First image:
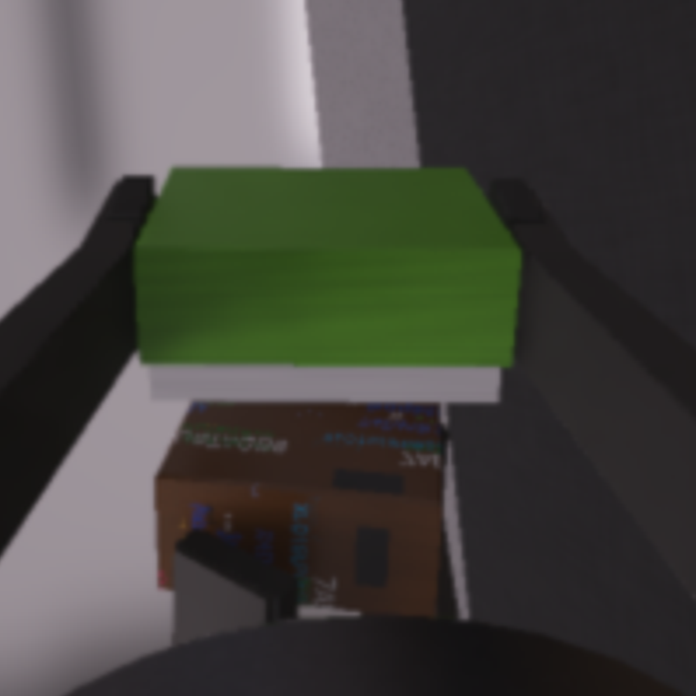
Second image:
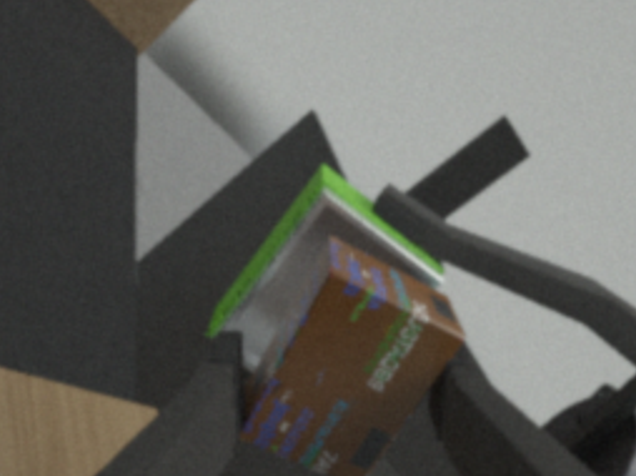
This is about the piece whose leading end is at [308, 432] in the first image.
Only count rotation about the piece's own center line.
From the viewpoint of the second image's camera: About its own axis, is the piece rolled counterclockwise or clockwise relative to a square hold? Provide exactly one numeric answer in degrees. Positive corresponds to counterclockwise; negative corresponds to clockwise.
-27
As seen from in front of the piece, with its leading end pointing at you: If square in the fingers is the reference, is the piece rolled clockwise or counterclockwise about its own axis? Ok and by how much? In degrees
27° counterclockwise
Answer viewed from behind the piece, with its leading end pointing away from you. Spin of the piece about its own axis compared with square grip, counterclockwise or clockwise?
clockwise
